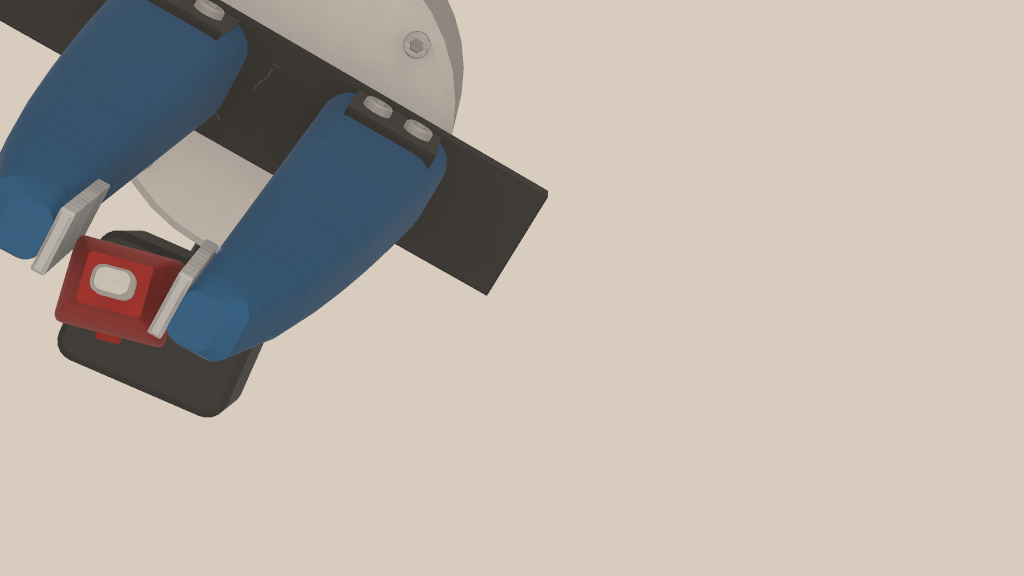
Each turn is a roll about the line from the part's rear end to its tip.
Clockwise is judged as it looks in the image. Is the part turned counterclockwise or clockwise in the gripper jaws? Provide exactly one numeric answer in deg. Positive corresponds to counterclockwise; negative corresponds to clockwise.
+14
